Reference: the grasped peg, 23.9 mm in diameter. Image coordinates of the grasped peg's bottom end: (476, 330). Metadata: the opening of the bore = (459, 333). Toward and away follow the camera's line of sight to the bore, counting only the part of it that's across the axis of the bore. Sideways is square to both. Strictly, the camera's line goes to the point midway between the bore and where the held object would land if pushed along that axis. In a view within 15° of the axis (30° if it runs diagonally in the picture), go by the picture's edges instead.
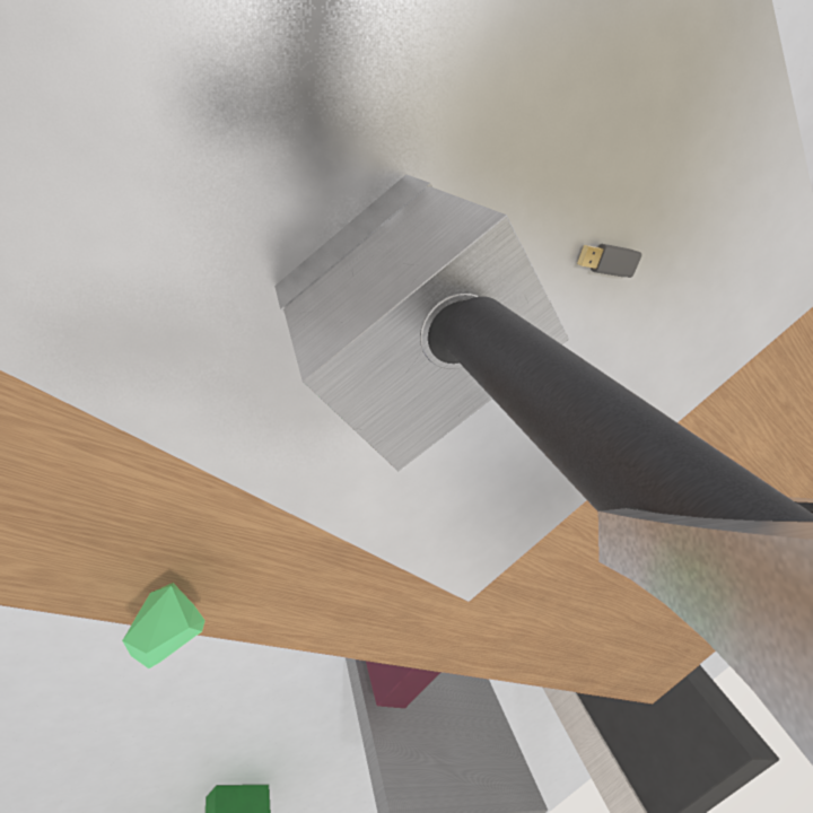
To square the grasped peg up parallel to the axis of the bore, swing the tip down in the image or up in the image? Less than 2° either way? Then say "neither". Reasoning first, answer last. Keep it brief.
Tip at (476, 330)
50 mm back along its center line: (557, 399)
If it were straight, that would be at (557, 402)
The difference has a component of 1.8 px up in the image
At about 3.98 px/mm, that's 1.8 / 3.98 = 0.5 mm
Its tail end leans asin(0.5 / 50) = 1° that way, so its tip points down in the image
Final answer: neither
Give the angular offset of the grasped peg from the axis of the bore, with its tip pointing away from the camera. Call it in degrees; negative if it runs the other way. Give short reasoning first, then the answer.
Tip at (476, 330)
50 mm back along its center line: (557, 399)
If it were straight, that would be at (557, 402)
The difference has a component of 2.7 px towards the camera
At about 2.72 px/mm, that's 2.7 / 2.72 = 1.0 mm
Its tail end leans asin(1.0 / 50) = 1° that way, so its tip points away from the camera
Final answer: +1
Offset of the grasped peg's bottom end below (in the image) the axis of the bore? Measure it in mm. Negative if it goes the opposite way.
-4.8
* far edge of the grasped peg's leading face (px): (496, 349)
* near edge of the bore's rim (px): (437, 313)
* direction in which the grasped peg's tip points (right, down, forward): [-0.29, -0.49, 0.82]
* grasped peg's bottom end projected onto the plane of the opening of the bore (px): (469, 323)
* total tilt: 1°
